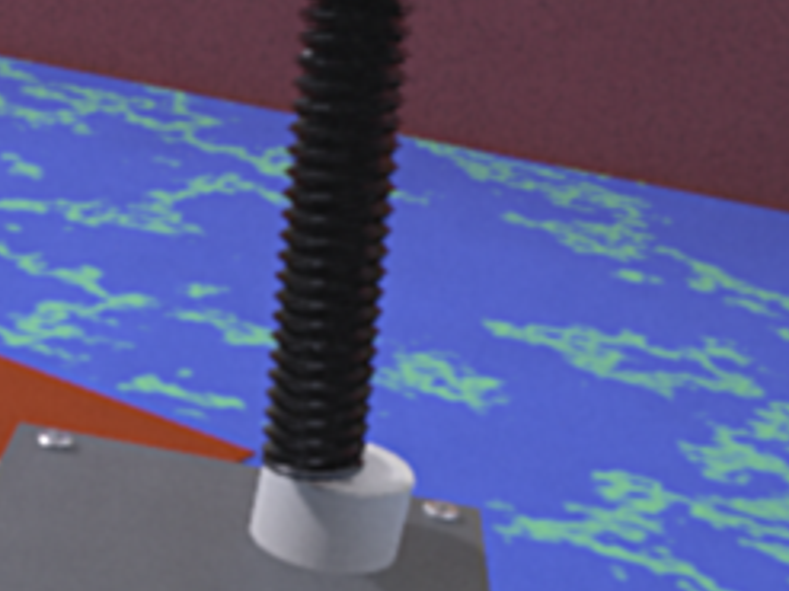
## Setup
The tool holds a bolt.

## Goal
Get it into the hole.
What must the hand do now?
Swing the bolt's top 7 degrees right and 3 degrees closer to the camera, pivoting on its lower end. Move the bolt 3 mm right and 9 mm farther from the camera. Then guide it straight in.

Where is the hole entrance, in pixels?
[340, 462]

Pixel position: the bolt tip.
[311, 465]

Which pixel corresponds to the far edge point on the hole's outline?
[344, 444]

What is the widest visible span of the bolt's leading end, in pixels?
103 px

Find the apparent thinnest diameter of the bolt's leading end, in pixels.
33 px

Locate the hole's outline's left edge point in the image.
[288, 452]

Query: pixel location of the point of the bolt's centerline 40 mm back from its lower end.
[350, 78]

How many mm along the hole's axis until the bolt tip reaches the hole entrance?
3 mm

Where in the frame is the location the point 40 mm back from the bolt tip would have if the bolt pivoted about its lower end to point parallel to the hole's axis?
[395, 86]

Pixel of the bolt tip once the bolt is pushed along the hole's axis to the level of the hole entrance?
[307, 487]

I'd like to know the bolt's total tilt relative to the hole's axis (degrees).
7 degrees
